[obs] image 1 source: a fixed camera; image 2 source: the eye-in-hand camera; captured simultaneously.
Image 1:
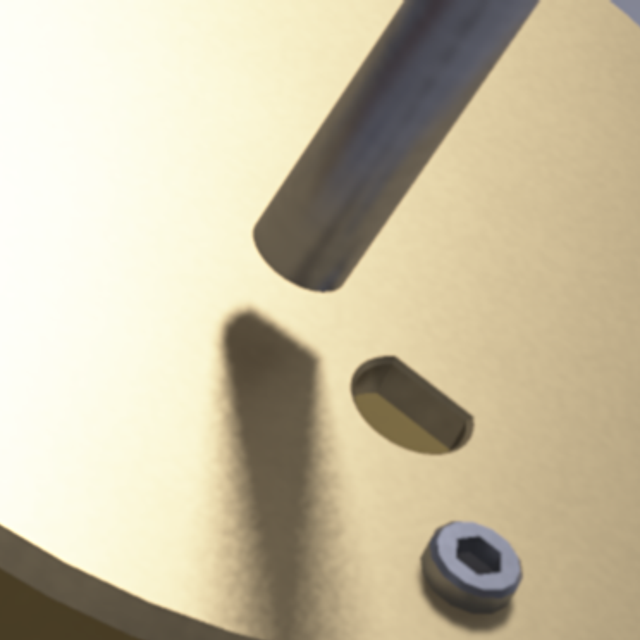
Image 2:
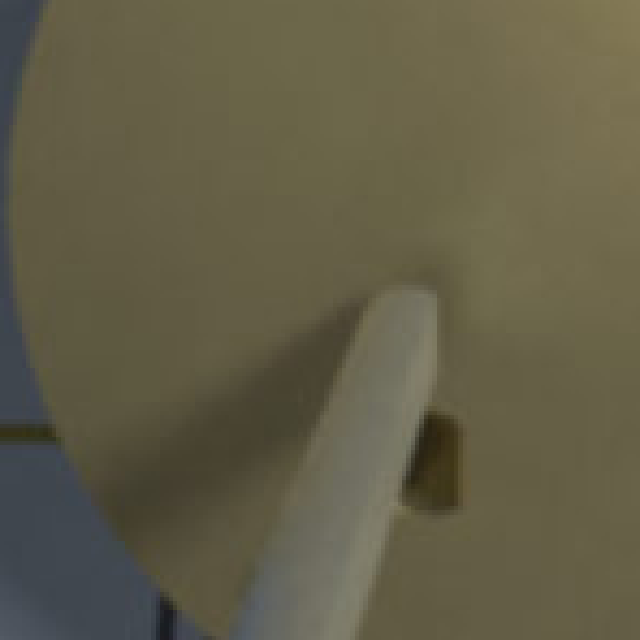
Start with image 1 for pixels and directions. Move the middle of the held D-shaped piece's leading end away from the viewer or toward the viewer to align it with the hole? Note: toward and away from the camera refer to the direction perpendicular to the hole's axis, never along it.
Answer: toward
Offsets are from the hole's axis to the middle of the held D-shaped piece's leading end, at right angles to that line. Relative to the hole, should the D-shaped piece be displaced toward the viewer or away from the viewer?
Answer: Toward the viewer
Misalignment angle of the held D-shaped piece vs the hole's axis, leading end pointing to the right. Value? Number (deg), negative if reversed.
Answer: -6
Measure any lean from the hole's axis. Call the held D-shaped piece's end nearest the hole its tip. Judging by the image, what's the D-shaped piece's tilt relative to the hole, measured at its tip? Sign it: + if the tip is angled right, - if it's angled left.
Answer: -6°
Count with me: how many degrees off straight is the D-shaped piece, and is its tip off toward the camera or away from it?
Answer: 7 degrees, toward the camera.
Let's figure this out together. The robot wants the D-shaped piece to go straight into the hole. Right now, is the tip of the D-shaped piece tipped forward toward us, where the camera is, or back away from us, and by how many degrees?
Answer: Forward toward us, 7 degrees.
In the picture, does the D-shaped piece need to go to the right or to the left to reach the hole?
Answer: It needs to go to the right.
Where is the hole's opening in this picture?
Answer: (412, 404)
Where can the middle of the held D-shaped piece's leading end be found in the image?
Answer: (298, 255)
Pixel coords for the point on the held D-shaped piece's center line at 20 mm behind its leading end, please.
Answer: (452, 28)
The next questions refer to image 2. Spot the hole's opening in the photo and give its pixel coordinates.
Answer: (426, 463)
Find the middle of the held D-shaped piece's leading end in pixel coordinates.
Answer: (408, 331)
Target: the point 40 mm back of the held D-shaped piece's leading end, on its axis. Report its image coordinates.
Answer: (317, 591)
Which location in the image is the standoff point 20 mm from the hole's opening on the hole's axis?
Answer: (348, 567)
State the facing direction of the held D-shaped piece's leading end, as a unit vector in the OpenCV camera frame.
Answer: [-0.04, -0.20, 0.98]
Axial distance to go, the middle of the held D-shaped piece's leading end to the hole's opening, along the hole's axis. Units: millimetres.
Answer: 4.2 mm
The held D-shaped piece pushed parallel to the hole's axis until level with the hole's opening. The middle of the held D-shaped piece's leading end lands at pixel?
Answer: (424, 315)
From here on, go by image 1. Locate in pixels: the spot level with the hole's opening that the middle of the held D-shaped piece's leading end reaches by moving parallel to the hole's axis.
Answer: (275, 300)
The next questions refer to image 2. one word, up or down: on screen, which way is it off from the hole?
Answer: up
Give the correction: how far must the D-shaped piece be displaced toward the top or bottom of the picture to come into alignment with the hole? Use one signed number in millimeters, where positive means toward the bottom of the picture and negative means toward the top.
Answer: +11.5 mm
